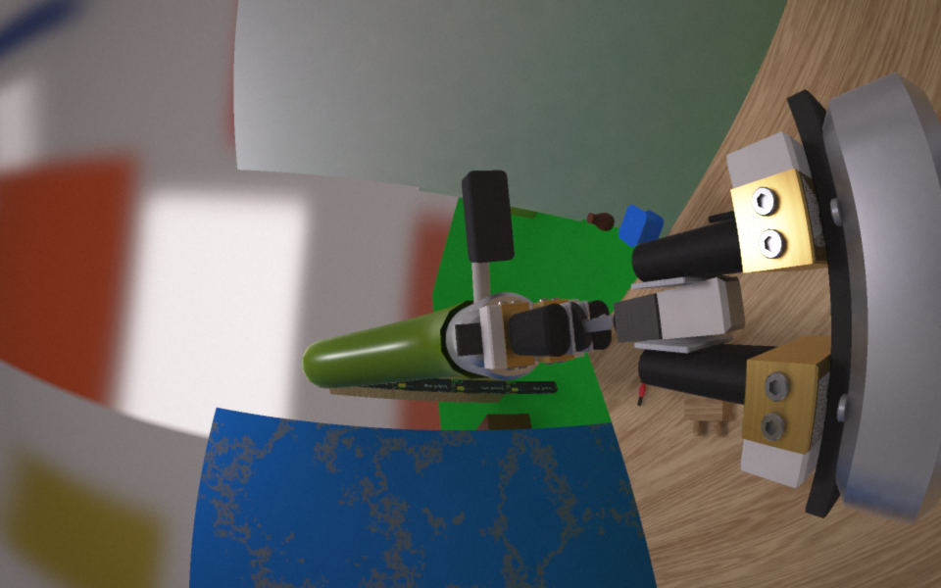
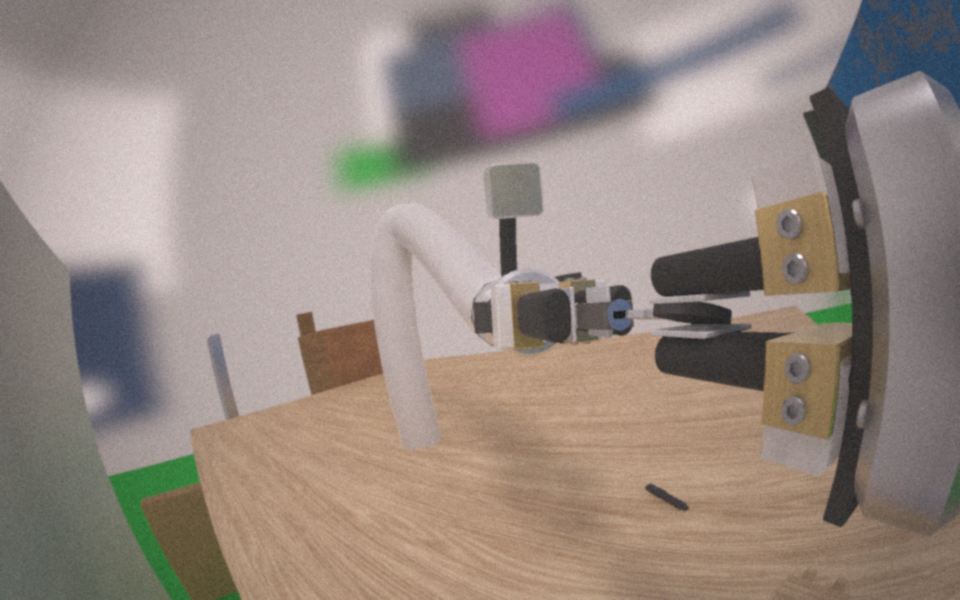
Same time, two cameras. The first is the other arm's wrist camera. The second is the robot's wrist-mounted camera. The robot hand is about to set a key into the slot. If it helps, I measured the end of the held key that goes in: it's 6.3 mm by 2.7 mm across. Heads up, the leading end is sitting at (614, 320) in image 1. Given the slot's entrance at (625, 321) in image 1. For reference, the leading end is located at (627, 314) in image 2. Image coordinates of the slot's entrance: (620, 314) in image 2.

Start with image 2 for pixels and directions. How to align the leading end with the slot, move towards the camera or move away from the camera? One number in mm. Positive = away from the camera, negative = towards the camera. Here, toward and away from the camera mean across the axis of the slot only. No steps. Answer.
1
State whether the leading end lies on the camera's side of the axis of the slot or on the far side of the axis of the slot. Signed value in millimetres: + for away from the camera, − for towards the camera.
-1
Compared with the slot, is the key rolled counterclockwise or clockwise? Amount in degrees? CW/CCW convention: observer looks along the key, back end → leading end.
13 degrees clockwise
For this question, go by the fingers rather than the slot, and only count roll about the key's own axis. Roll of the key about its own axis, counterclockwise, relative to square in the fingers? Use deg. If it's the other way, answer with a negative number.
-13
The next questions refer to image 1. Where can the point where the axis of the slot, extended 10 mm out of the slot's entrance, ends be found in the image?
(610, 323)
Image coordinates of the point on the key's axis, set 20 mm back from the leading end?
(586, 324)
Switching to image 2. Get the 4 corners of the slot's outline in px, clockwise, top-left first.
(612, 311), (626, 310), (626, 318), (613, 319)
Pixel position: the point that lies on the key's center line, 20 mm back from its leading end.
(664, 314)
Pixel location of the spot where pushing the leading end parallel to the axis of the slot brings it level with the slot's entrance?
(617, 314)
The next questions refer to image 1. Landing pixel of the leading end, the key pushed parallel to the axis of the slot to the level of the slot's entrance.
(625, 318)
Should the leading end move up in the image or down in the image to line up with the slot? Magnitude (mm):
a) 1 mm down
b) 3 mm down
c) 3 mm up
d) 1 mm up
a
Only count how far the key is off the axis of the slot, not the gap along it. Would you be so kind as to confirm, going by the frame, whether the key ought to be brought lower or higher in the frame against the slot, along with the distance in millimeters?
Lower, 1 mm
